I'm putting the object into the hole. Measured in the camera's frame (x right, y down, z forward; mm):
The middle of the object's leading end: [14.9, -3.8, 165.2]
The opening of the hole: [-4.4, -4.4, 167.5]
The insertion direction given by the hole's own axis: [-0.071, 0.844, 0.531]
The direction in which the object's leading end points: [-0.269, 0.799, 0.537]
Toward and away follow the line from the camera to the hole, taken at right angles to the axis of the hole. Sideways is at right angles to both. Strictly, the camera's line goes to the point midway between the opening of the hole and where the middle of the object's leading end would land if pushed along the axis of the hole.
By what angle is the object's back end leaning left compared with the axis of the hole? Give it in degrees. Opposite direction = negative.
-12

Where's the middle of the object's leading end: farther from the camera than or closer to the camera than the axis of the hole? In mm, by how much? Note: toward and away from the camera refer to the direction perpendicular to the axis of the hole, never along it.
0.7 mm closer

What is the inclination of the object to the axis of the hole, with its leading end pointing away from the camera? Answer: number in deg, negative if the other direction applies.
1

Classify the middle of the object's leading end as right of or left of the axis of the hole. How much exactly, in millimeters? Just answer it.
19.2 mm right
